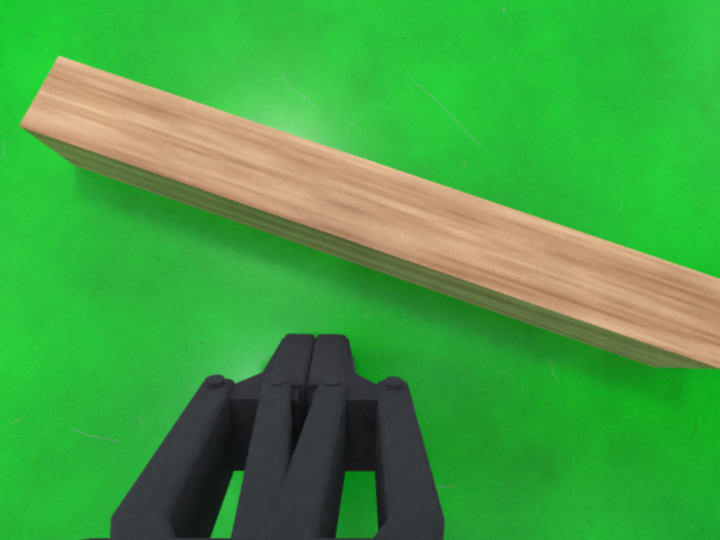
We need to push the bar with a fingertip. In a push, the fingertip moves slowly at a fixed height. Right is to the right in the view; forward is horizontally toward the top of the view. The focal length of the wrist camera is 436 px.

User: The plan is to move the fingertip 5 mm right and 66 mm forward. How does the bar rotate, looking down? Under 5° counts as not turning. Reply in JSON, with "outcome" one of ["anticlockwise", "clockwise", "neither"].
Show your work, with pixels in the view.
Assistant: The push goes from (315, 366) to (334, 174).
In the view, it goes mostly up.
The center of mass is at (369, 218). Projected to the push's height, it's at (368, 225).
The push's line passes left of the center of mass.
Pushing up, left of the center of mass, turns it clockwise.
Answer: {"outcome": "clockwise"}

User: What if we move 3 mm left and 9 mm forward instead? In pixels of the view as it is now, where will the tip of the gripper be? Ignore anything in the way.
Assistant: (307, 337)
